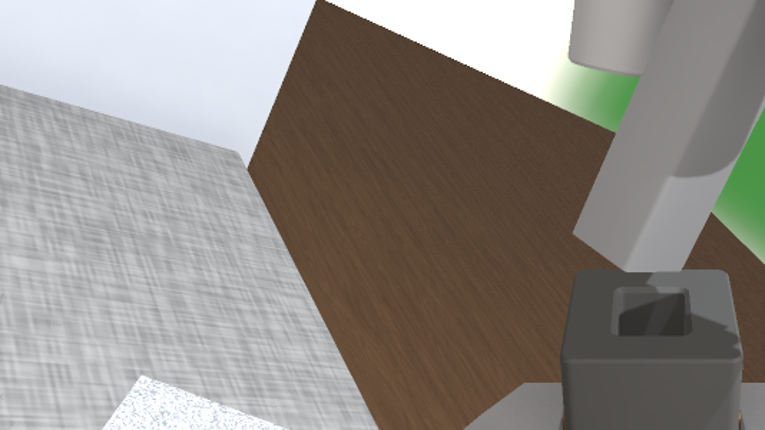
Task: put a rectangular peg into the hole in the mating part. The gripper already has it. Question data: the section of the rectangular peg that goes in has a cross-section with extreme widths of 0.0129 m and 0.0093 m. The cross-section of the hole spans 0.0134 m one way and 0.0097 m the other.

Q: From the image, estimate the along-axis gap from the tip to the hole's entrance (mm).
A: 13 mm
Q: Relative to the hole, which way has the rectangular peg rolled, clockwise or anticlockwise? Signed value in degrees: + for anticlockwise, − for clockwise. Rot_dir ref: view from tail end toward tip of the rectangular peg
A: -38
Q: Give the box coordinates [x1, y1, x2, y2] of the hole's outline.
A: [615, 288, 687, 333]
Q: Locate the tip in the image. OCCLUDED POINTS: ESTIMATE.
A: (628, 252)
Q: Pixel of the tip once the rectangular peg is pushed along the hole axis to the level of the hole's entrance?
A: (630, 340)
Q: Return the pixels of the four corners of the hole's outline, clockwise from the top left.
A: (618, 288), (684, 288), (687, 333), (615, 333)
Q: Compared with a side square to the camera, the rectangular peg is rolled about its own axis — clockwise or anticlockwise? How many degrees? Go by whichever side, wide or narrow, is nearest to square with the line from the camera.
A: clockwise, 31°
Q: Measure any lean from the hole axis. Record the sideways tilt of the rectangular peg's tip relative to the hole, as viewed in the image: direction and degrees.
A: Left, 25°
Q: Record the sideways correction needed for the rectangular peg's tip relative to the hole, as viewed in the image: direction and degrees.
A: Right, 25°
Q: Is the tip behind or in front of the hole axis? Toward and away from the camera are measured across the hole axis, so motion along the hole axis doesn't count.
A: in front
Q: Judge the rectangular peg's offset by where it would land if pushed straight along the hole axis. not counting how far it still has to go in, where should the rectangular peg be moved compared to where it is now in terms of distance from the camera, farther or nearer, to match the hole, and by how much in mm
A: farther, 8 mm
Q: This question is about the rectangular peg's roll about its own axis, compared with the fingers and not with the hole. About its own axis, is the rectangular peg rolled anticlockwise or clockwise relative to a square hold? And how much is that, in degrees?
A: anticlockwise, 2°
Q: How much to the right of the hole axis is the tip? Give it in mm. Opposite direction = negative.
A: -3
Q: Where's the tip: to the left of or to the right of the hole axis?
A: left
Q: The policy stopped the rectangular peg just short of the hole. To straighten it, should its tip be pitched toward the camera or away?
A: Its tip should be pitched away from the camera.
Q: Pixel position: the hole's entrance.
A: (651, 310)
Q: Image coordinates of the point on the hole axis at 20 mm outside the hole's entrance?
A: (651, 170)
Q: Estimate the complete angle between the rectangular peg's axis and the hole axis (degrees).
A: 26°
